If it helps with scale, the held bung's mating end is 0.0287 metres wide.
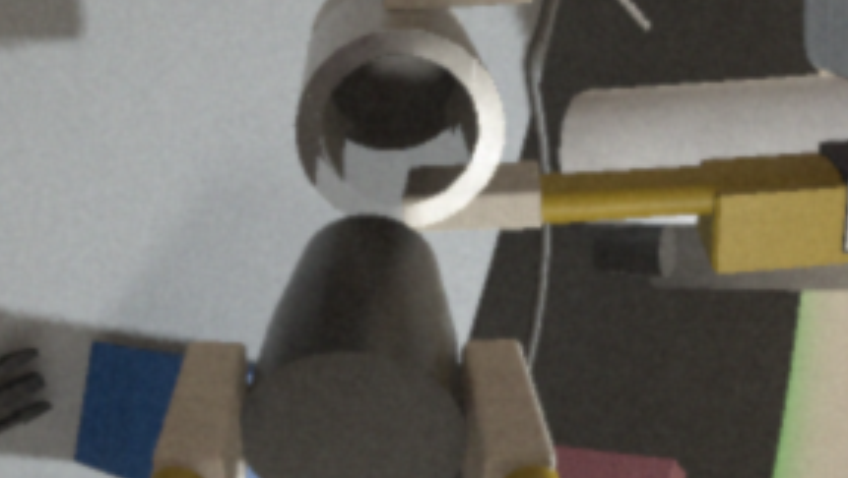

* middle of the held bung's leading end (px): (368, 275)
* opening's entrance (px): (400, 132)
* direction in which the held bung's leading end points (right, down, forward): [0.10, -0.37, 0.92]
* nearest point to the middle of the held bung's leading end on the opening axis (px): (406, 172)
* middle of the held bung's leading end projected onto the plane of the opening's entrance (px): (366, 225)

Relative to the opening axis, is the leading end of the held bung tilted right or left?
right

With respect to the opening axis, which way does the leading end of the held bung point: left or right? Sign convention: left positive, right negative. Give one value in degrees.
-4

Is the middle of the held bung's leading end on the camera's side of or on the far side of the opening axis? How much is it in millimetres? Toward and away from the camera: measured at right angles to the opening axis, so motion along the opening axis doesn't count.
18 mm to the far side

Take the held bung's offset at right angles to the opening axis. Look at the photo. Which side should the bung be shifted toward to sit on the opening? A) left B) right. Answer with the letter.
B

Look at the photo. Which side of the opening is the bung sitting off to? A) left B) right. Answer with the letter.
A

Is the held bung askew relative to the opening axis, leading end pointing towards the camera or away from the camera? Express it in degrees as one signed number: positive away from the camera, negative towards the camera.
-5

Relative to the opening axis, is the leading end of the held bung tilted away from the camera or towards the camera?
towards

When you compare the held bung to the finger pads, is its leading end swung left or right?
right
